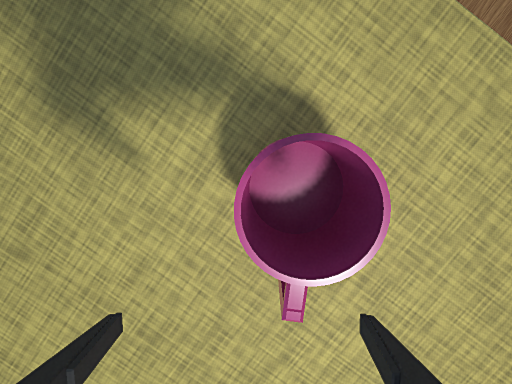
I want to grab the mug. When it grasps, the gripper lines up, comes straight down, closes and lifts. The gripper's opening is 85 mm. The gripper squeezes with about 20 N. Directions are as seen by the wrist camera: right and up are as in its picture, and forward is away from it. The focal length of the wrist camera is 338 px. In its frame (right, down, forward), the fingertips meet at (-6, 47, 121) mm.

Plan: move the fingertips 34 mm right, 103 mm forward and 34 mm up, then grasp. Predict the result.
It's held firmly, and lifts cleanly.

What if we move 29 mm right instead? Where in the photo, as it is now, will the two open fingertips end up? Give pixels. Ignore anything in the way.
(203, 321) and (441, 322)
